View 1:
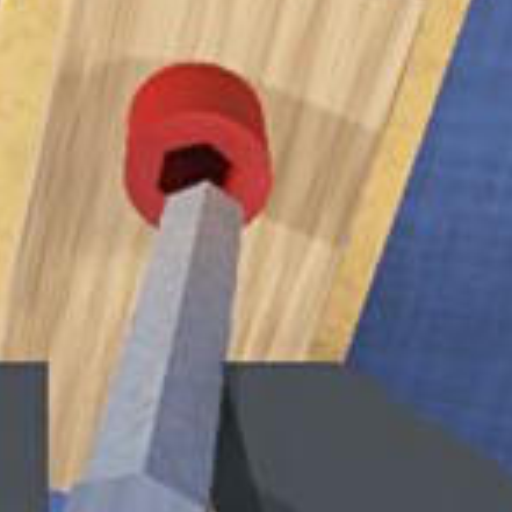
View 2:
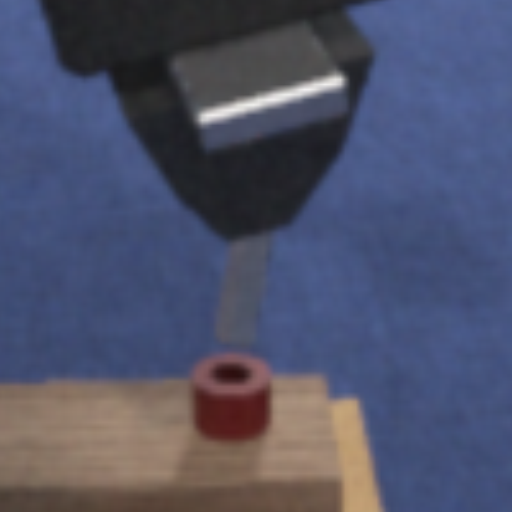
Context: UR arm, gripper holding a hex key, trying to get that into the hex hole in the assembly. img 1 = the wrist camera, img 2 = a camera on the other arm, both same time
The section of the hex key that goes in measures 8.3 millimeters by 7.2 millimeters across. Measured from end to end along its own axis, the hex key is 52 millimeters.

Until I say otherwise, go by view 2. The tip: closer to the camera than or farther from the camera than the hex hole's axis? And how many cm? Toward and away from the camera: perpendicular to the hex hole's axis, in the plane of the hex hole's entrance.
Closer, 0.05 cm

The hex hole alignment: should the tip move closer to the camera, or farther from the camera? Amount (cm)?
Farther, 0.05 cm

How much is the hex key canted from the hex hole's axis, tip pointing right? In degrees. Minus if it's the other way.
-10

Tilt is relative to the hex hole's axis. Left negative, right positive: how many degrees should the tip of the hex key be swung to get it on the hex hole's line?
10°

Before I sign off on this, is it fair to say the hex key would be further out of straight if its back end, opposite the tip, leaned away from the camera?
Yes

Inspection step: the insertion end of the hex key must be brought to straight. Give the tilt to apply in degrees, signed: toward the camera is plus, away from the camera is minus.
-9°

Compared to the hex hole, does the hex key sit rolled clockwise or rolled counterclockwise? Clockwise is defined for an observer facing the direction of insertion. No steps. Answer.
Counterclockwise

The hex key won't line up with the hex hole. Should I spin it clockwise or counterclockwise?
Spin it 10° clockwise.
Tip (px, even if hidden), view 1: (205, 221)
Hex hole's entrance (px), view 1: (197, 178)
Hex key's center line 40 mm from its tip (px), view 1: (148, 494)
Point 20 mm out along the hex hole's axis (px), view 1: (201, 311)
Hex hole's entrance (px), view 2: (231, 374)
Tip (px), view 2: (234, 340)
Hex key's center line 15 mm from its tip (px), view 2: (247, 266)
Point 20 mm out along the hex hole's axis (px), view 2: (231, 283)
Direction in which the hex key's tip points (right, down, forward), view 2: [-0.15, 0.96, 0.22]
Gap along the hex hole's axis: 0.78 cm
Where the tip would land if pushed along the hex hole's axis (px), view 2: (234, 375)
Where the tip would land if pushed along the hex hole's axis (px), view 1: (203, 174)
